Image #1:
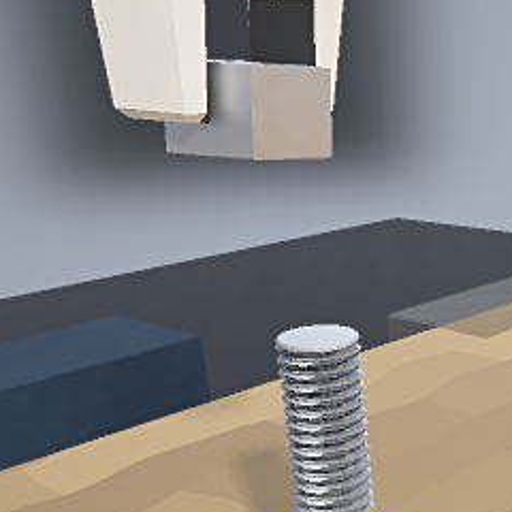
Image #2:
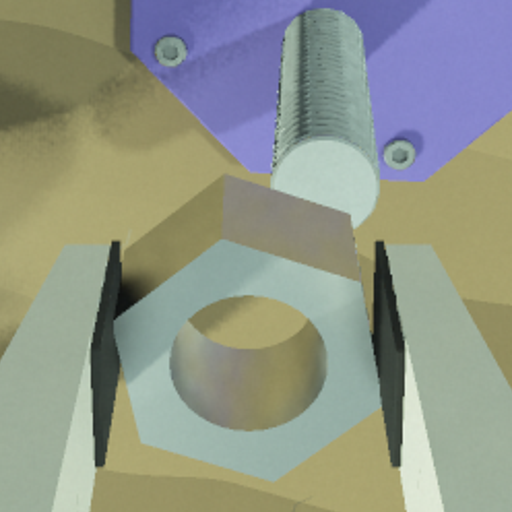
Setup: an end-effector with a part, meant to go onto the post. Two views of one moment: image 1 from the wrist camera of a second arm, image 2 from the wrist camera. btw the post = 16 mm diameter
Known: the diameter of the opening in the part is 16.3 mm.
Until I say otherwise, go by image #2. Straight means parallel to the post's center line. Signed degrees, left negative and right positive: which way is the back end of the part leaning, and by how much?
+3°
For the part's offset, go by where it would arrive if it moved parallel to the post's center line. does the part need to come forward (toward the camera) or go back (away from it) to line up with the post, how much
back, 3.3 mm
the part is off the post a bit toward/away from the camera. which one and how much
toward, 3.3 mm
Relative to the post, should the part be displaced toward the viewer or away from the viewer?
Away from the viewer
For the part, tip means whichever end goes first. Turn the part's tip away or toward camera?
away
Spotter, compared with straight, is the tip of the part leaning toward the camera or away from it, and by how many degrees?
Toward the camera, 3°
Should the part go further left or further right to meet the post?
right
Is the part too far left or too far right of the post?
left
